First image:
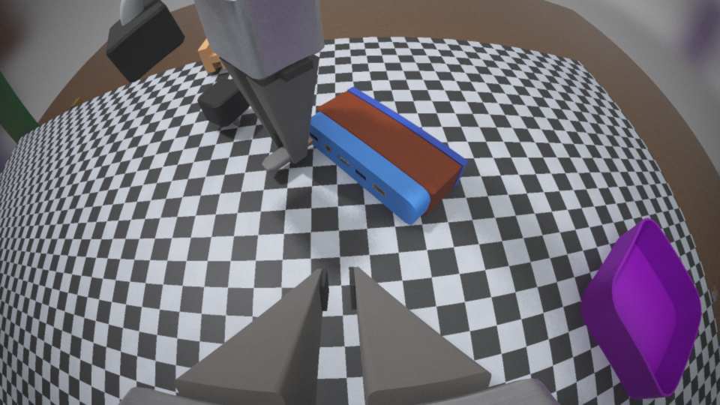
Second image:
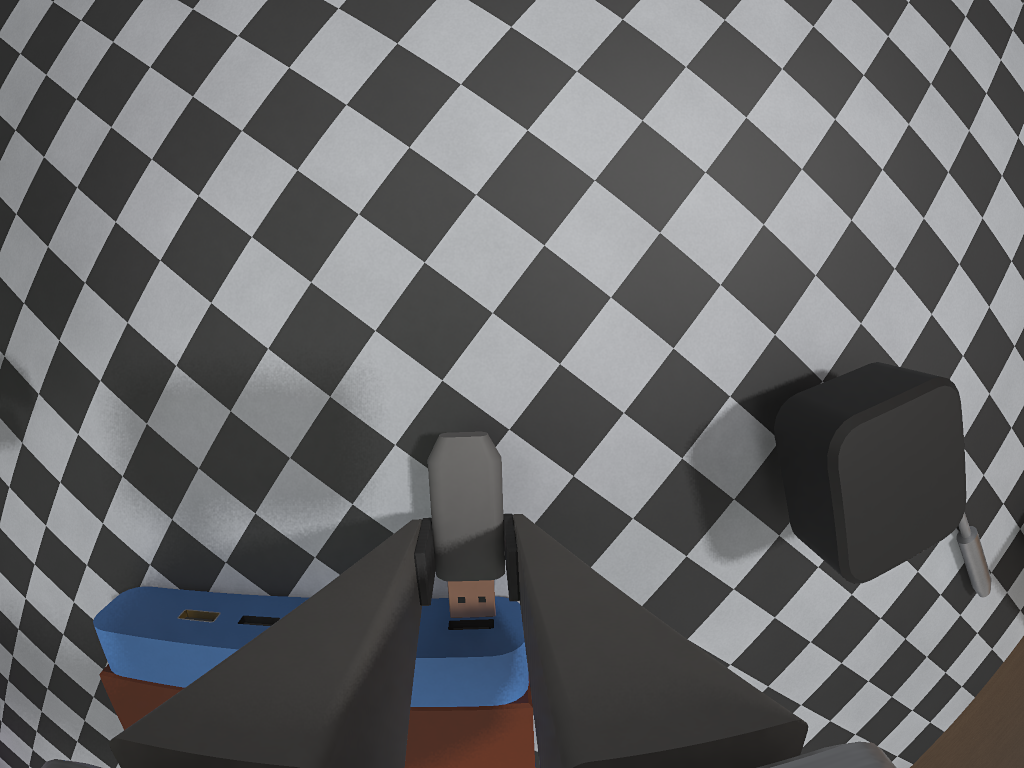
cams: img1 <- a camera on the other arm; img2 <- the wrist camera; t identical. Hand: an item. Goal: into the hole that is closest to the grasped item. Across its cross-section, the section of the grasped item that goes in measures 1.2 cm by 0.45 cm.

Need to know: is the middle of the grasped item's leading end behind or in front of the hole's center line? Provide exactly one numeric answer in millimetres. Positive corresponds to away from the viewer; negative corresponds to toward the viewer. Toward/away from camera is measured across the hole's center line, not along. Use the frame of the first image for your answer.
0
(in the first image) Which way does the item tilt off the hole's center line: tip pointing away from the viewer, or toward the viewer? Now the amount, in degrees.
1° toward
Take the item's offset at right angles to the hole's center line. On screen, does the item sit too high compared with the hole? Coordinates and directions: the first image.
Yes
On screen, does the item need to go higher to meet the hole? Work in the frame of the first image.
No
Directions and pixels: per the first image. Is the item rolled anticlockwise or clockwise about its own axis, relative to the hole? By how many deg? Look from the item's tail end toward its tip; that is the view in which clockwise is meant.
2° anticlockwise
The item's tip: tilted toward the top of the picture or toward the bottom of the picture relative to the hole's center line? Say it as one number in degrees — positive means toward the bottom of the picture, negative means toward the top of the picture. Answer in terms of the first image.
1
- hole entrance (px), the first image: (313, 136)
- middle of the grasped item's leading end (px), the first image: (310, 138)
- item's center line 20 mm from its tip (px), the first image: (292, 150)
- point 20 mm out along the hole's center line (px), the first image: (296, 148)
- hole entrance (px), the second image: (471, 624)
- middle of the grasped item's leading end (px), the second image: (473, 613)
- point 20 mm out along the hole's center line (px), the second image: (465, 560)
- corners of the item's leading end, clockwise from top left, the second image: (450, 609), (495, 608), (495, 617), (450, 618)
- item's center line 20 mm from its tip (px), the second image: (469, 547)
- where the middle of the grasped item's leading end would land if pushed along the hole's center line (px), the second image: (474, 625)
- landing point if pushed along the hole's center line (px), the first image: (313, 136)
